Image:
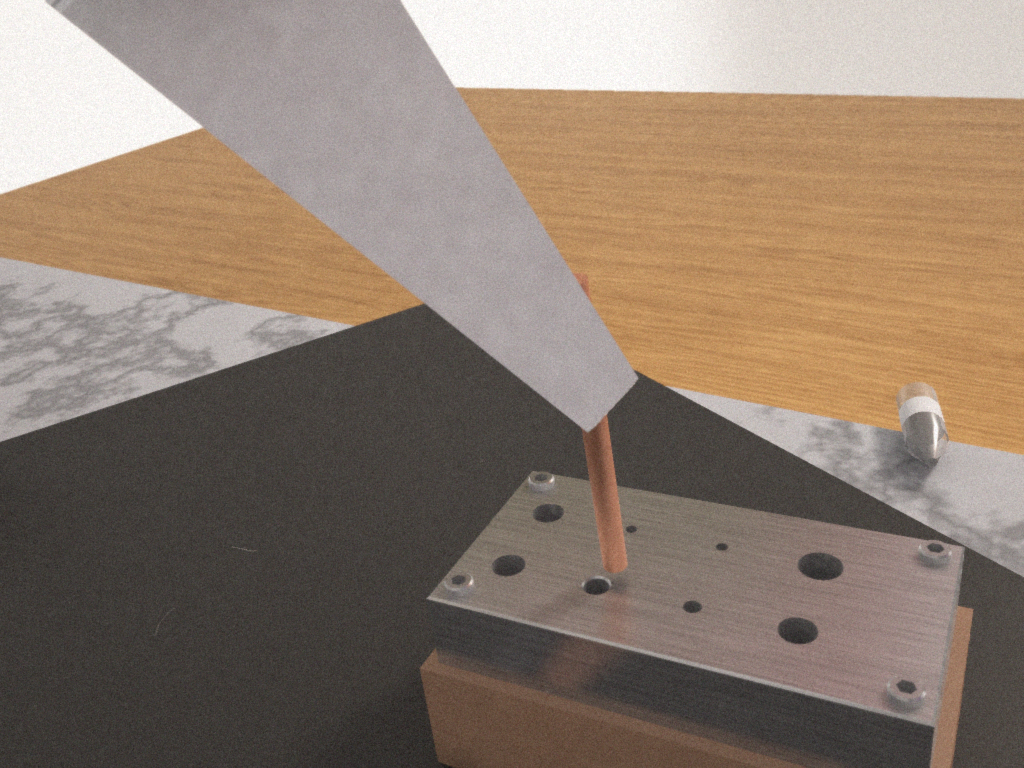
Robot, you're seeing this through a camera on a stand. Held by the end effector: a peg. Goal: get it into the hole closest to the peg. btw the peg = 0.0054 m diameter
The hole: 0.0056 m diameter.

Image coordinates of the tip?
(615, 564)
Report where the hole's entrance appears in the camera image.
(596, 585)
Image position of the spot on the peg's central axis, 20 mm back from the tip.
(604, 492)
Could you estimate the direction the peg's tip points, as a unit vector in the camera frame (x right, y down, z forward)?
[0.16, 0.84, 0.51]
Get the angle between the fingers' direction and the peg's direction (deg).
28°
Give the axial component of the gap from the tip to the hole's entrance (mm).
3 mm
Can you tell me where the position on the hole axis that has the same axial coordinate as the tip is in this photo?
(595, 574)
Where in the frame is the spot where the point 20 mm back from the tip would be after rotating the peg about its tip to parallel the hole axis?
(609, 488)
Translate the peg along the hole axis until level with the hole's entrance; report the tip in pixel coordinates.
(616, 575)
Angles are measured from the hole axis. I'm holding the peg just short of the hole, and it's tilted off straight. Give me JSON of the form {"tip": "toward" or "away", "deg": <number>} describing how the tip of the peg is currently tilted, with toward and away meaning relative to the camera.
{"tip": "away", "deg": 4}
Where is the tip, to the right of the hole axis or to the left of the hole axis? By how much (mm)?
Right, 4 mm
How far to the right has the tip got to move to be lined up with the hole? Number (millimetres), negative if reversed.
-4
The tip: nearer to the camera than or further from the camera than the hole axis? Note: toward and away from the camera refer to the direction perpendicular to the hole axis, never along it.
Further
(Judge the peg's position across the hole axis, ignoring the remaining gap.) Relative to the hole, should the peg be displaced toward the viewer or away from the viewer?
Toward the viewer
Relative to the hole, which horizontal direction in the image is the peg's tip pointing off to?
Right
